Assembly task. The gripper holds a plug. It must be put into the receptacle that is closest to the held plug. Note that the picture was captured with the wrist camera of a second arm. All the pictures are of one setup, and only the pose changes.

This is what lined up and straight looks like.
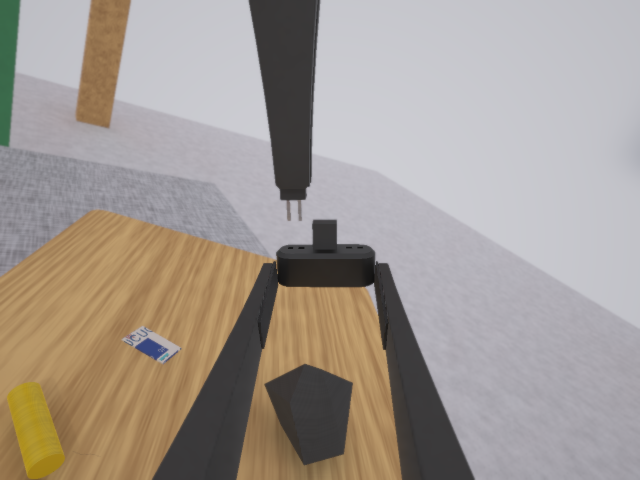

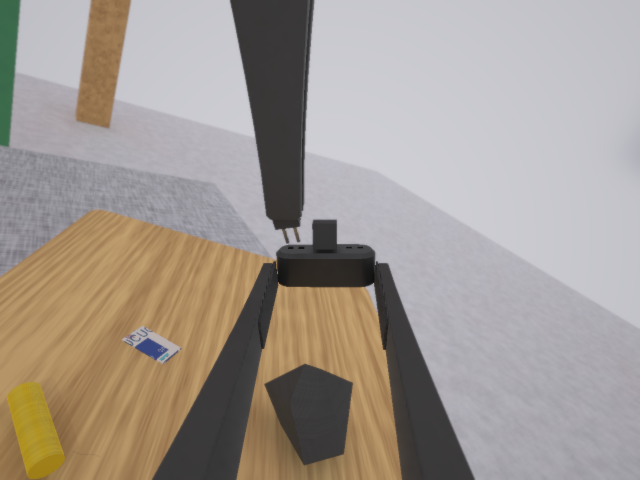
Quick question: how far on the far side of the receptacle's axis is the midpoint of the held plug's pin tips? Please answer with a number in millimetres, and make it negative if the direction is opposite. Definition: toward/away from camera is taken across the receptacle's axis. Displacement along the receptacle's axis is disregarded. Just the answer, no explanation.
-1

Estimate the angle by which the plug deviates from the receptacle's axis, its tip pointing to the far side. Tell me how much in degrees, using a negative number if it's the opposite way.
+17.8

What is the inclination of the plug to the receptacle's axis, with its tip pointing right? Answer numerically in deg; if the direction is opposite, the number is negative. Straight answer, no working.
+10.5

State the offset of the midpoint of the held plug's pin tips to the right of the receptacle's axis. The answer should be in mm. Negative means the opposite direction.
-1
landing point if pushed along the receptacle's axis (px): (293, 248)
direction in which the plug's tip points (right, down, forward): [0.17, 0.76, 0.63]

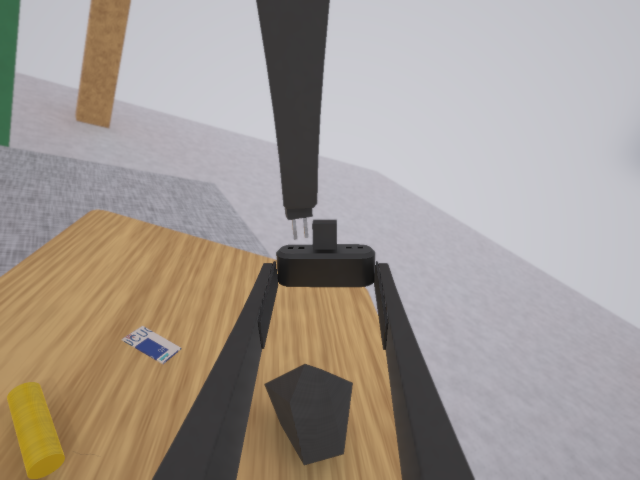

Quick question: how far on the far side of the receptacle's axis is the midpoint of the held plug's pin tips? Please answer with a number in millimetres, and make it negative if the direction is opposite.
-4

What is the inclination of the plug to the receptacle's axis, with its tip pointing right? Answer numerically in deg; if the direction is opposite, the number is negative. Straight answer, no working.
+2.9

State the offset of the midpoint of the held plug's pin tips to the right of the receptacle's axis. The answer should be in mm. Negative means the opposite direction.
+3
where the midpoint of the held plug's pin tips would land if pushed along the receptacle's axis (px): (301, 250)
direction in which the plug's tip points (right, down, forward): [0.06, 0.93, 0.36]

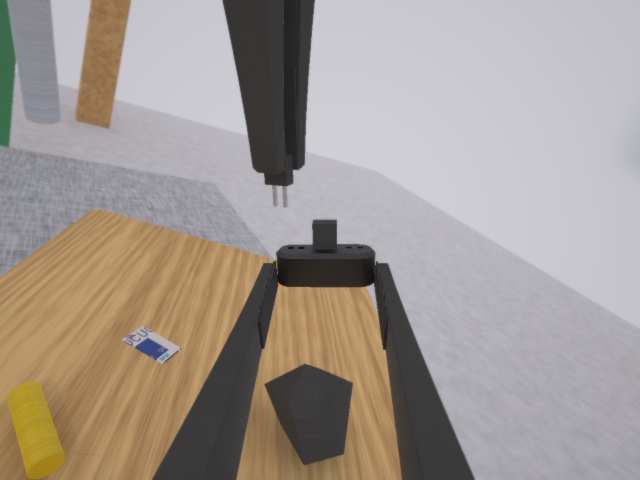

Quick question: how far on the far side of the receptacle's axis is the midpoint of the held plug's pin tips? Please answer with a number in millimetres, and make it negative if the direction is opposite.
+2

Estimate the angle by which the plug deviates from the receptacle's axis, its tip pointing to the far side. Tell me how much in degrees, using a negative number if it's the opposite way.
0.0

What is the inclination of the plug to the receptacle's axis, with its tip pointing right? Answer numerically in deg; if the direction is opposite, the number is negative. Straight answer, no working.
0.0

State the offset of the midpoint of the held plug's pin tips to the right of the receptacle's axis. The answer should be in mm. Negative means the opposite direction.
-6
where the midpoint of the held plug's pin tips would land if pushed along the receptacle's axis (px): (282, 246)
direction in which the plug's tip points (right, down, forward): [0.01, 0.93, 0.36]

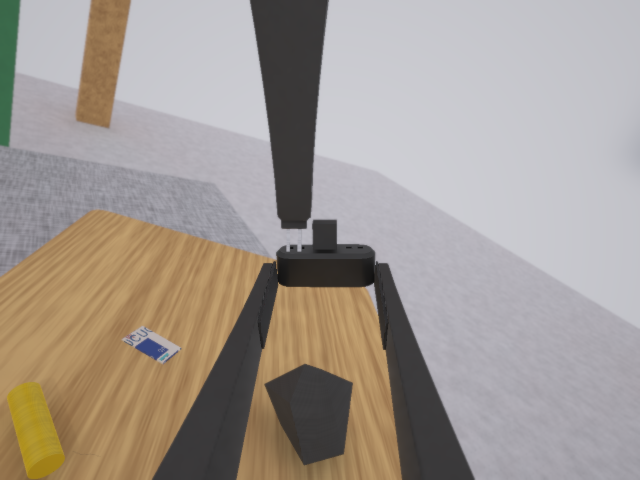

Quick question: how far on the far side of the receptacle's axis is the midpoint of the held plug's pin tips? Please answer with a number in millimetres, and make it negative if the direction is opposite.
-7

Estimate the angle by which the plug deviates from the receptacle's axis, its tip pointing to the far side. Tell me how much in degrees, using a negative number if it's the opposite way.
-21.2

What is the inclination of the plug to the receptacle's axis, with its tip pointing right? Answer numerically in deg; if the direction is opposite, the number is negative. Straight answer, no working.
-3.2

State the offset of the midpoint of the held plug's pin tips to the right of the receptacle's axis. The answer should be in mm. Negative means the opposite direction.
-1
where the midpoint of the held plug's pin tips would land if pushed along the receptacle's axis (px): (293, 253)
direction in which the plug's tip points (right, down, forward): [-0.01, 1.00, -0.01]

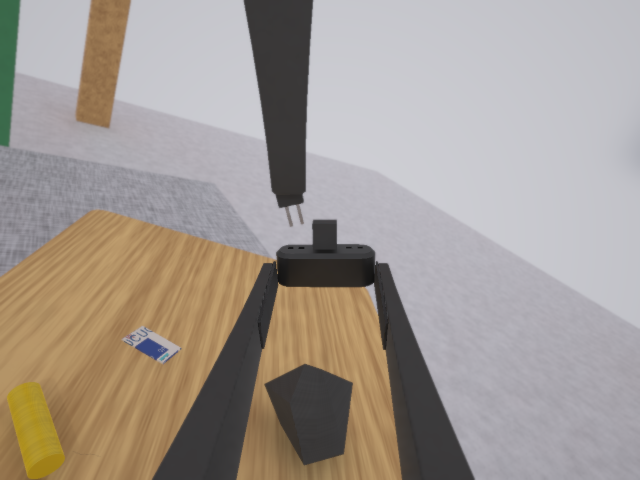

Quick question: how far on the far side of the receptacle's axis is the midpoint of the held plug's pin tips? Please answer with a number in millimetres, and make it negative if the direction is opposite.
-1

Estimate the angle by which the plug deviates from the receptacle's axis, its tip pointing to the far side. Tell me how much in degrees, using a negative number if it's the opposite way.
+0.8

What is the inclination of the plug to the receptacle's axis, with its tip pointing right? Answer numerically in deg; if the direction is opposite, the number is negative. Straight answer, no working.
+11.2

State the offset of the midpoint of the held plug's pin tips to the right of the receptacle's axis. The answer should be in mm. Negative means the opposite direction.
+1
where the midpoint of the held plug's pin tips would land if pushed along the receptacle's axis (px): (298, 248)
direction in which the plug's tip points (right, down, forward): [0.21, 0.90, 0.38]

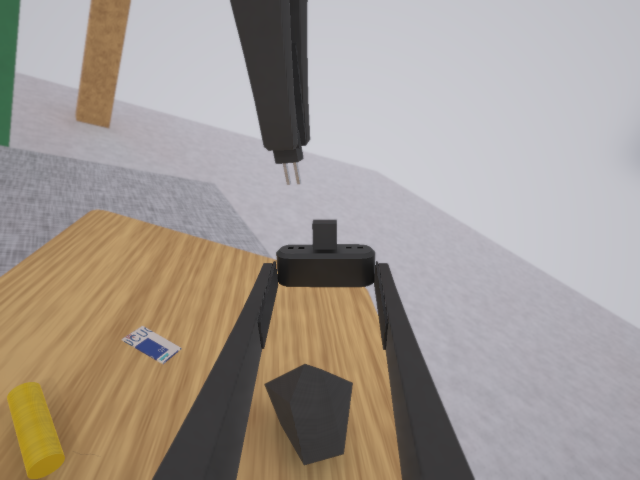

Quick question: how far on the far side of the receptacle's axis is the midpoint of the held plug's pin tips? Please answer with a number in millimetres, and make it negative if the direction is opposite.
+4

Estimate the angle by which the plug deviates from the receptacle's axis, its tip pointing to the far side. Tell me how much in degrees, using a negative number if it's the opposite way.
+0.9

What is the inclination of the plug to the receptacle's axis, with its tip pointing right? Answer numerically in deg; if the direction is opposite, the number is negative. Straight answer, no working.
+8.2

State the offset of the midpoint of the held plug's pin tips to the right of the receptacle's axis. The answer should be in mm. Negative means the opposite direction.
0
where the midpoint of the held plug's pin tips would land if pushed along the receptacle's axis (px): (296, 244)
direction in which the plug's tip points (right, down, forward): [0.16, 0.91, 0.38]

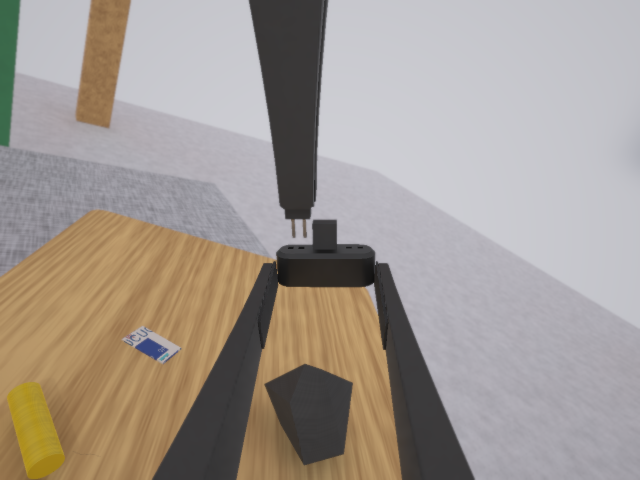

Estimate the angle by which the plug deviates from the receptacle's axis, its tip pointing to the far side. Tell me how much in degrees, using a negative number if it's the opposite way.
+6.3

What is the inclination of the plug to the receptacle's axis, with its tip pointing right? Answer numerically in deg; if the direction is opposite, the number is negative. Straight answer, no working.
+0.9

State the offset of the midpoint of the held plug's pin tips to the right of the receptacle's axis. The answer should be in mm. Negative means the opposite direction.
+2
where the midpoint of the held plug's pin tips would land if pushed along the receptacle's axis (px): (300, 247)
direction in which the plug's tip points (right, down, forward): [0.02, 0.89, 0.46]
